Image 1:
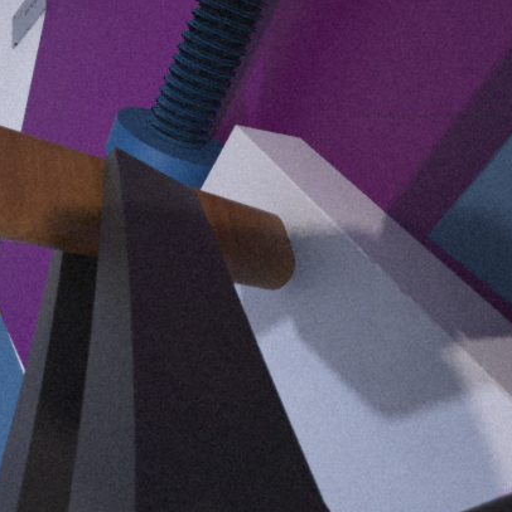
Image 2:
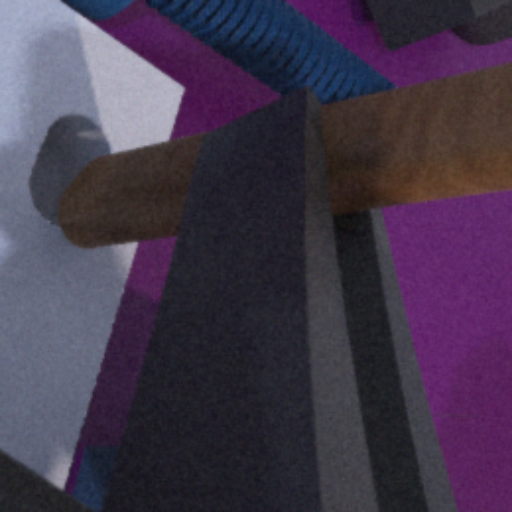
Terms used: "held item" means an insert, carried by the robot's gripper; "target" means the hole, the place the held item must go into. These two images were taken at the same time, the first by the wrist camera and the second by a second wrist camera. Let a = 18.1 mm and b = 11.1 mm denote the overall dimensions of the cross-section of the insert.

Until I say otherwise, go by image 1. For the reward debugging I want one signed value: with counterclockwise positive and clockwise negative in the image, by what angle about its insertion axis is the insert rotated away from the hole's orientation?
-22°

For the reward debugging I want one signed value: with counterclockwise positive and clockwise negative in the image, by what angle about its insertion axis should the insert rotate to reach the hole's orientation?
22°

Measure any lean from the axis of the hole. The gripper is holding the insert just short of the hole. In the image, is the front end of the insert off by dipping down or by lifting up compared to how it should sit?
down

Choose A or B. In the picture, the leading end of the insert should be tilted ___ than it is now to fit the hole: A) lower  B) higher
B

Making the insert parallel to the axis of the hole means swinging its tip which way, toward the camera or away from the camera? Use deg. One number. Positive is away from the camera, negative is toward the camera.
-5

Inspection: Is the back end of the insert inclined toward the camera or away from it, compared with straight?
The back end is inclined 5° toward the camera.

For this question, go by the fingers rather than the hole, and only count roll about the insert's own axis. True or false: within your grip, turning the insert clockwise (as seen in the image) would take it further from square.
True

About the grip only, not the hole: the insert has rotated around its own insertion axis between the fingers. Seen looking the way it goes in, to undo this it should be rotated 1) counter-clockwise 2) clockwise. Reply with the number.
1

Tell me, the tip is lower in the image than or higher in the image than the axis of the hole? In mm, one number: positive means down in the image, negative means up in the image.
0

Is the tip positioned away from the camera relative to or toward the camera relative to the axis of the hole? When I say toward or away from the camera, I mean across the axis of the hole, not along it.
toward
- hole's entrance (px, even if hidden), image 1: (261,248)
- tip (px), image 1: (268,250)
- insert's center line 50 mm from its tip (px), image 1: (77,201)
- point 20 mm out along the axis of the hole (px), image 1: (194,245)
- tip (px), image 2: (95,201)
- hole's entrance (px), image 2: (73,169)
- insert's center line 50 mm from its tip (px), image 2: (353,153)
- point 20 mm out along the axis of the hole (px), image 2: (143,141)
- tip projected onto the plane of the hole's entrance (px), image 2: (81,205)
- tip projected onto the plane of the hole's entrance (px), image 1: (282,251)
